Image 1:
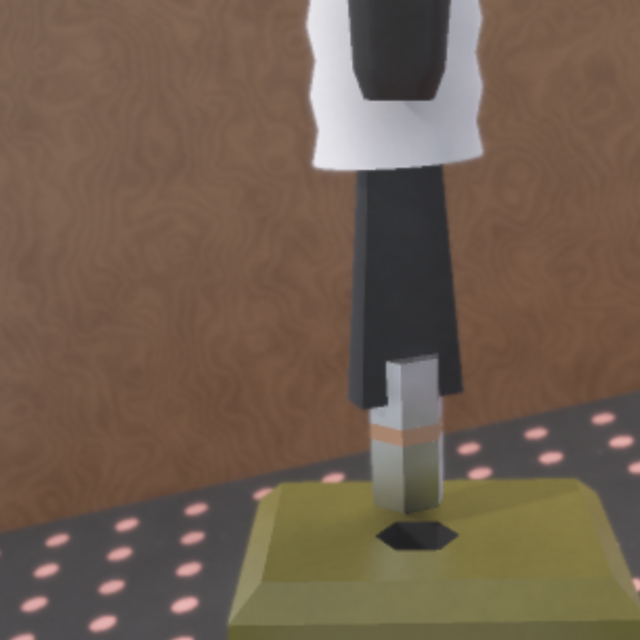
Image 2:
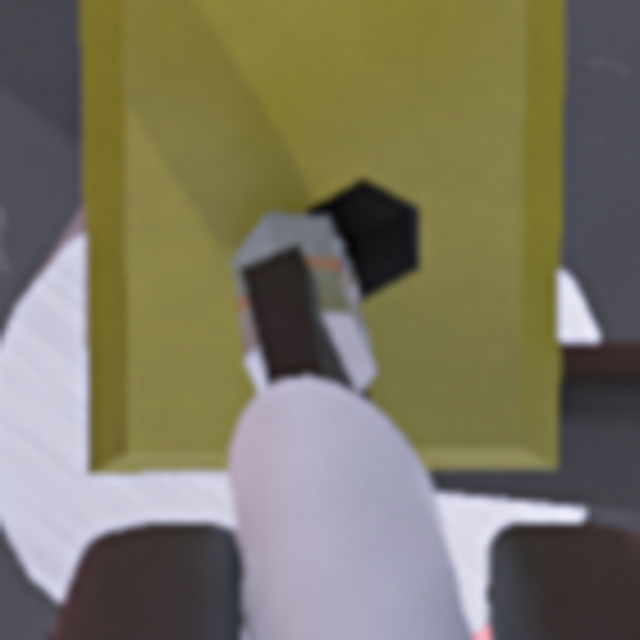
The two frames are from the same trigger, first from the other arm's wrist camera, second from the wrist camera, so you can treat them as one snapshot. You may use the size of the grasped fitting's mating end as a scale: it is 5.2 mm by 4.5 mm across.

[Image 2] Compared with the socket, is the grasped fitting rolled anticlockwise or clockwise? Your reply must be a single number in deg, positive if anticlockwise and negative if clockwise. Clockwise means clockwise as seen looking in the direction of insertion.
23
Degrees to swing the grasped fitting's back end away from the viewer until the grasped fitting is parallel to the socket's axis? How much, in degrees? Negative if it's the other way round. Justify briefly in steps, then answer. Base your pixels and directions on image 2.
Tip at (291, 262)
20 mm back along its center line: (331, 478)
If it were straight, that would be at (309, 470)
The difference has a component of 10.6 px away from the viewer
At about 26.2 px/mm, that's 10.6 / 26.2 = 0.4 mm
Its back end leans asin(0.4 / 20) = 1° that way, so its tip points toward the viewer
So: -1
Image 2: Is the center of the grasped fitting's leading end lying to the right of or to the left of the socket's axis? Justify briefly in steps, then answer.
Tip at (291, 262), socket at (363, 239)
Gap along the axis ≈ 1.3 mm
Pushed straight in, it lands at (290, 251)
Its miss has a component of 74.1 px to the left
Scale that way ≈ 23.31 px/mm
Offset = 74.1 / 23.31 = 3.2 mm
So: Left
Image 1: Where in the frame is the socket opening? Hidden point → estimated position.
(417, 535)
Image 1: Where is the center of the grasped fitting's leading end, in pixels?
(408, 499)
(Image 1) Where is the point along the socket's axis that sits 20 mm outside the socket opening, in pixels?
(414, 235)
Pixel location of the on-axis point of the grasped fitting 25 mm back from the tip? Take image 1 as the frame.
(398, 130)
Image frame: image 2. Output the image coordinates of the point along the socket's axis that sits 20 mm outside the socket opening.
(394, 440)
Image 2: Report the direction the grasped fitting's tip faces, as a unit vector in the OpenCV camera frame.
[-0.07, -0.19, 0.98]
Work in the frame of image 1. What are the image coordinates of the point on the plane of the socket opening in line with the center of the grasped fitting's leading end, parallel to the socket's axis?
(408, 517)
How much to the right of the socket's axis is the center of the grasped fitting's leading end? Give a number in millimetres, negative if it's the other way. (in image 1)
-0.5
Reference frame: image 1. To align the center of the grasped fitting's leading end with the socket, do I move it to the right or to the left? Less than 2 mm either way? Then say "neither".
neither
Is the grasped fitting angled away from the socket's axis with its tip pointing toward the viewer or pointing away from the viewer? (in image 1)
Away
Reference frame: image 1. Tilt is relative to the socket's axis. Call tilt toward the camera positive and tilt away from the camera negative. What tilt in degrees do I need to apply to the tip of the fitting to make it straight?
+2°
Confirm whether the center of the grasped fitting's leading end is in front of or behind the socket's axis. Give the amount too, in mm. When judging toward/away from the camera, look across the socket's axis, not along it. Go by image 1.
Behind, 3.1 mm
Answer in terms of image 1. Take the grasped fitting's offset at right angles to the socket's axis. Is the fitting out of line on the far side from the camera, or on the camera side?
On the far side from the camera, 3.1 mm.
